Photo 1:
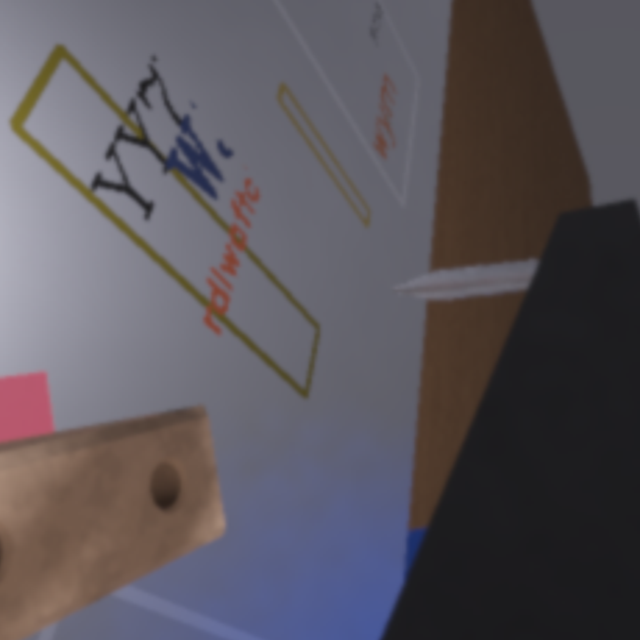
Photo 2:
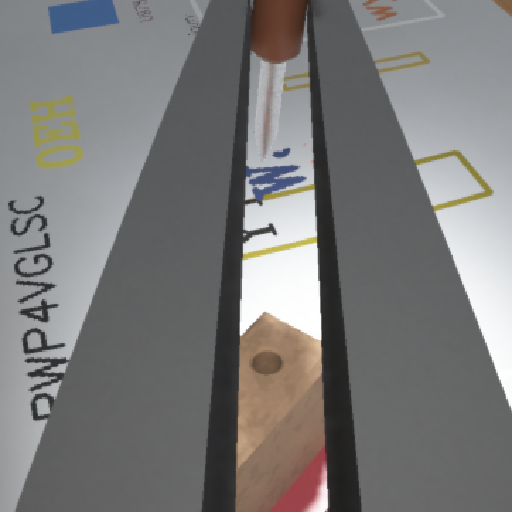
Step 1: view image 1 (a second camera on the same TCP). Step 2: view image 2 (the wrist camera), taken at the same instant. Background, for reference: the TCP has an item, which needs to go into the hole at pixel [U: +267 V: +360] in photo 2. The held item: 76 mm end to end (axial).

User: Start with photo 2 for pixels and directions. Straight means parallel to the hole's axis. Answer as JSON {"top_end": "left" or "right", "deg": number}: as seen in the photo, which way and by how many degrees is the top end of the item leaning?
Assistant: {"top_end": "right", "deg": 5.7}

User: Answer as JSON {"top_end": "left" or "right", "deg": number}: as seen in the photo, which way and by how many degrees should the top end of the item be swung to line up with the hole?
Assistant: {"top_end": "left", "deg": 5.7}

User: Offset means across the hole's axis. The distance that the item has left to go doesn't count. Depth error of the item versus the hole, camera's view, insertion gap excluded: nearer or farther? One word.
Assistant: farther

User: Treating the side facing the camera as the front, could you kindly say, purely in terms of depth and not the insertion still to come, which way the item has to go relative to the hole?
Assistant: Toward the front

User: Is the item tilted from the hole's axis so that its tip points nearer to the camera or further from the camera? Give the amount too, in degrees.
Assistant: 0.0 deg
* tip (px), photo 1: (393, 290)
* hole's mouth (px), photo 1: (169, 484)
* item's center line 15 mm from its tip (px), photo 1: (484, 280)
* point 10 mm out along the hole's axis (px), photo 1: (242, 472)
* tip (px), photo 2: (262, 160)
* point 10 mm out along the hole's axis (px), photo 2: (266, 328)
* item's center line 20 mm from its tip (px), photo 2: (271, 79)
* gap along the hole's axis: 22.6 mm
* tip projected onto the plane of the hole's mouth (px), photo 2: (264, 238)
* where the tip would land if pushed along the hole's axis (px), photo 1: (264, 315)

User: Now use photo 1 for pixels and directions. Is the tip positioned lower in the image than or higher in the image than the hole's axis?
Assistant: higher

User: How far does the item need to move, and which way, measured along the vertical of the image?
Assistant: 21.6 mm toward the bottom

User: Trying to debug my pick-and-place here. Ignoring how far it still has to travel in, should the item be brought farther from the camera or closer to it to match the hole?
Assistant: Closer

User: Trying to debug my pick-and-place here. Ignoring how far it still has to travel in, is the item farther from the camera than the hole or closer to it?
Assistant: Farther
